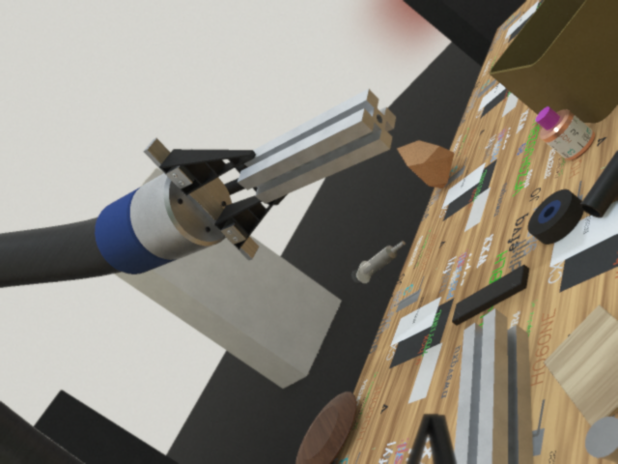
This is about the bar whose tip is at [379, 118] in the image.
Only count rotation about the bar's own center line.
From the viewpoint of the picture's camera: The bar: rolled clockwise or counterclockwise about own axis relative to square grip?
Counterclockwise

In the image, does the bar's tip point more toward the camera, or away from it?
Toward

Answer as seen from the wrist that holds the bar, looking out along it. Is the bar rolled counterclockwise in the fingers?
No

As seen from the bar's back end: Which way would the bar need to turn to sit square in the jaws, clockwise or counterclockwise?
Counterclockwise

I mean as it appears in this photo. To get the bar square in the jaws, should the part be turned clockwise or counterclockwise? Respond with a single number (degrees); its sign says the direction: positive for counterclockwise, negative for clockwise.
-11
